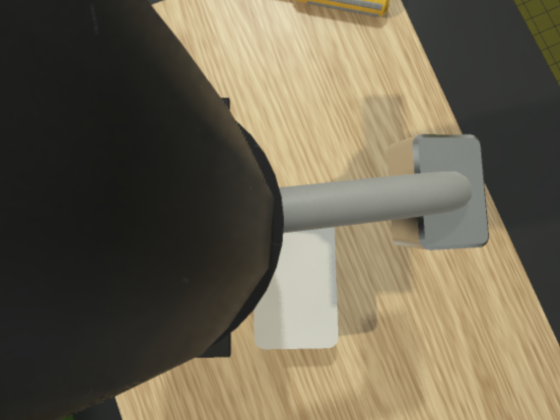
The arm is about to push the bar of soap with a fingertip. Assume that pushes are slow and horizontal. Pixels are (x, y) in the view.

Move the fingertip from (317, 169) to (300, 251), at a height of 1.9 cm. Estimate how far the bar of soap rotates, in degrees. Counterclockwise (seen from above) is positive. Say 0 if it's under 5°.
0
